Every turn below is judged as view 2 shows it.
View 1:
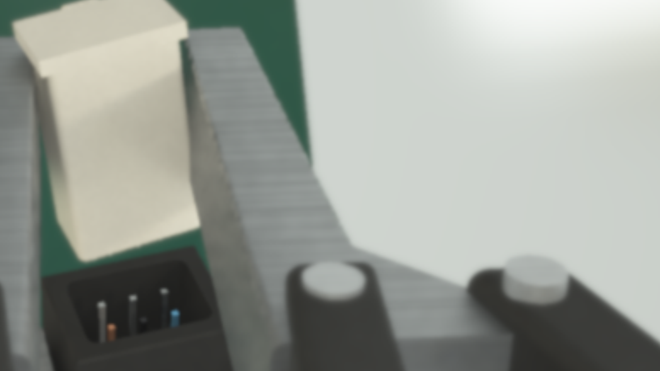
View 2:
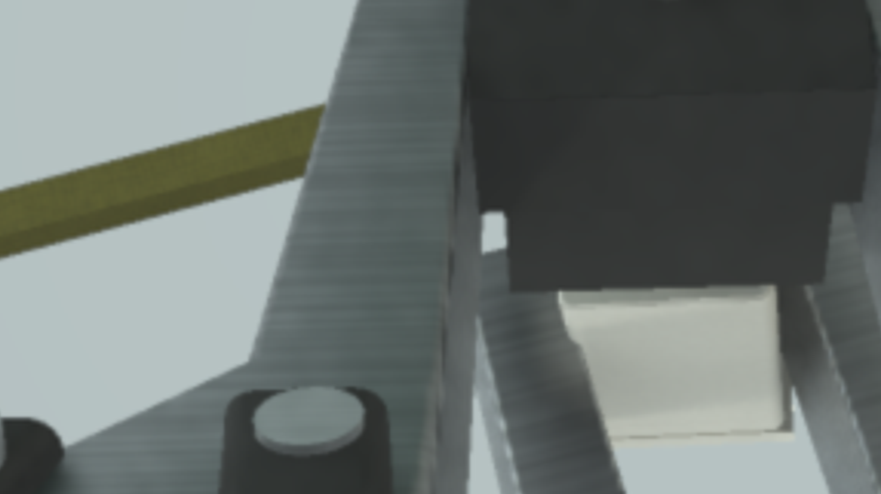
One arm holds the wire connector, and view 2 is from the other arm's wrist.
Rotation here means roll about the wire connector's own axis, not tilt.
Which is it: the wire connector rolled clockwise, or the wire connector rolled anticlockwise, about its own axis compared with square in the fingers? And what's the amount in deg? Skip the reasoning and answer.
16° clockwise
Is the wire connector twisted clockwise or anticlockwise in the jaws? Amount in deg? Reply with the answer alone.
16° clockwise
